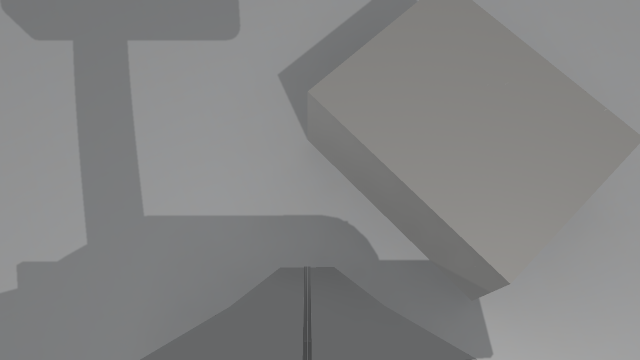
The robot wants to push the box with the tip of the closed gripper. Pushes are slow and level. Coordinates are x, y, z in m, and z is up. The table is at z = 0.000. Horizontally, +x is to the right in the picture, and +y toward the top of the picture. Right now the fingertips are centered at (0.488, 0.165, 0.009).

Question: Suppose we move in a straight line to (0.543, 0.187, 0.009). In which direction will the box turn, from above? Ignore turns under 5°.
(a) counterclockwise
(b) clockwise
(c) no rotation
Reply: a

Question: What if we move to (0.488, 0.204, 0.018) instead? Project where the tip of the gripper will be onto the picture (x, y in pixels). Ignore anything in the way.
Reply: (308, 146)
